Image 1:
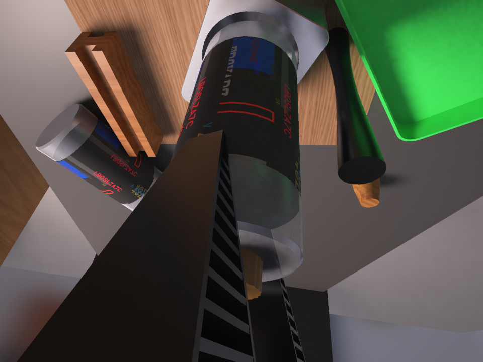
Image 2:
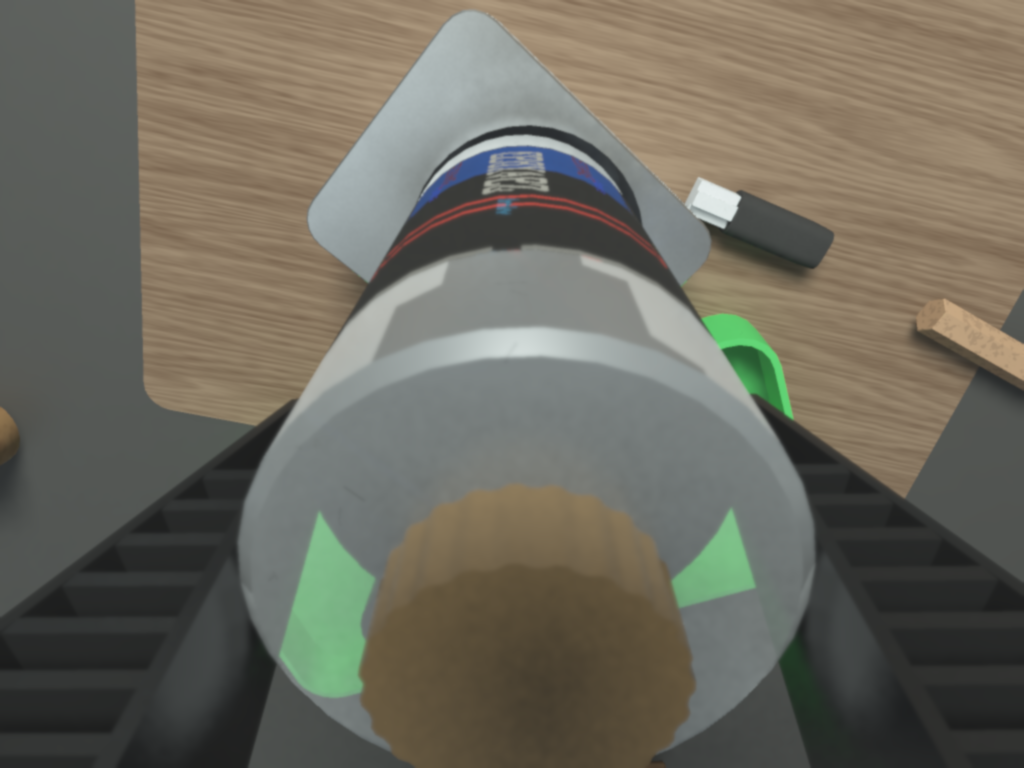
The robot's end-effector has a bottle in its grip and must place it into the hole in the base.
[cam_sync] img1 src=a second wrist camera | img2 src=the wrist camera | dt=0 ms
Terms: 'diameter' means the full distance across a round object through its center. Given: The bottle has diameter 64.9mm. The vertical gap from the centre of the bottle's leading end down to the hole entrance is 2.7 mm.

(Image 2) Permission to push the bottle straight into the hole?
No. Move the bottle 1.4 mm right. Then push it straight in.
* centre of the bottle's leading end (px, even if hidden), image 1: (250, 67)
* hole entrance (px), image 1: (250, 63)
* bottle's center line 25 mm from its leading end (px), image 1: (247, 88)
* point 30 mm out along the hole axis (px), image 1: (246, 88)
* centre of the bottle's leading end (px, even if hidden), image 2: (521, 251)
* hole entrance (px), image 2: (526, 248)
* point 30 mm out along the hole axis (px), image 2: (527, 281)
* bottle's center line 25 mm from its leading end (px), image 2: (521, 278)
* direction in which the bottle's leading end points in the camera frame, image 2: [0.01, -0.45, 0.89]
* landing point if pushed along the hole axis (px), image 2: (521, 248)
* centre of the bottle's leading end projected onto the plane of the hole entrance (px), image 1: (250, 65)

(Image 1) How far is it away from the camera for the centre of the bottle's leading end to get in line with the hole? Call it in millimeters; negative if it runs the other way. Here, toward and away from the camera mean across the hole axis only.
-1.3

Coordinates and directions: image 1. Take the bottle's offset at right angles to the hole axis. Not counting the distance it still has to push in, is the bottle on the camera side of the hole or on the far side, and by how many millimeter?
On the far side, 1.3 mm.
